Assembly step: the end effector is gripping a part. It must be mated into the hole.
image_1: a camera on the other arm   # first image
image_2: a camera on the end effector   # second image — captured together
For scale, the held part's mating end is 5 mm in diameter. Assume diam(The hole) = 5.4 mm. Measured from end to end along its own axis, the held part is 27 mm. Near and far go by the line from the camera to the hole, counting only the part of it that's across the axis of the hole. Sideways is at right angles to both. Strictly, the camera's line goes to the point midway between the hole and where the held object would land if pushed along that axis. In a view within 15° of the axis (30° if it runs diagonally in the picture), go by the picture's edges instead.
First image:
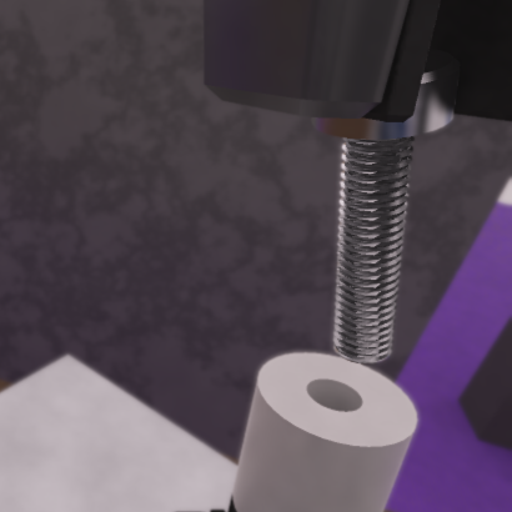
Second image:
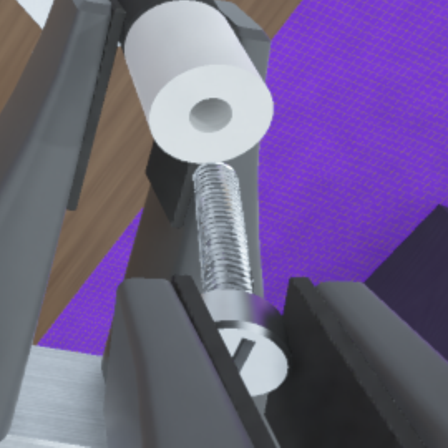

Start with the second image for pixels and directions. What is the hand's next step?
Tilt the part's tail end 10° right and 6° away from the camera, pivoting on its leading end. Shift the part 3 mm right and 2 mm towards the camera. Then slide it straight in.
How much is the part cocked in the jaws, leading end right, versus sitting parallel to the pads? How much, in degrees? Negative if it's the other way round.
15
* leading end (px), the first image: (361, 348)
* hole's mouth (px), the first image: (334, 394)
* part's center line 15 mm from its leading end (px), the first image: (372, 204)
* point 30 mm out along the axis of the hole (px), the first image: (420, 106)
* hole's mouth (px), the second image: (210, 115)
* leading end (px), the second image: (215, 177)
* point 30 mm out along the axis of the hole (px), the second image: (301, 306)
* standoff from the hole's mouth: 8 mm
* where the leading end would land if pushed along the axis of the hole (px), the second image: (197, 135)
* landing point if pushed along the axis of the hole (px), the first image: (340, 415)
